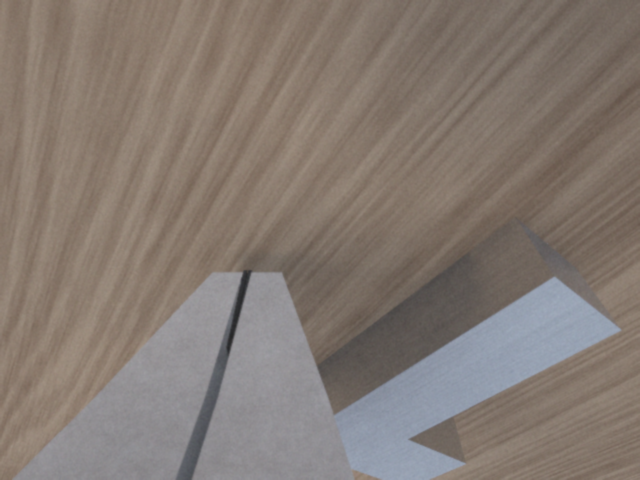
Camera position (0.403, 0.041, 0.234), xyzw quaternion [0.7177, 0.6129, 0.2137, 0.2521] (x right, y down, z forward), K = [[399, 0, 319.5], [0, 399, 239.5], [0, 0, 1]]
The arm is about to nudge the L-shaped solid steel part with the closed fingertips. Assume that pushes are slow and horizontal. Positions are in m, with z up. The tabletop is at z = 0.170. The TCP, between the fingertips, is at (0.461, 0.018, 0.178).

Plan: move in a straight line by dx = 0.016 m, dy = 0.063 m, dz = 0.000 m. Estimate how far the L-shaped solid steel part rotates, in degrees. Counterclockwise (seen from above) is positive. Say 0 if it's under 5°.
-37

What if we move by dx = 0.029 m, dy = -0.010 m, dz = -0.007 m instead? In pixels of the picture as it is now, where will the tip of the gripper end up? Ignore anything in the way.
(249, 359)

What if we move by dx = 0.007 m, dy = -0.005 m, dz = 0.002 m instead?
(238, 333)

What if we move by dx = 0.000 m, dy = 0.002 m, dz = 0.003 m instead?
(261, 310)

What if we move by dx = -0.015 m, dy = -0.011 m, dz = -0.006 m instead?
(183, 232)
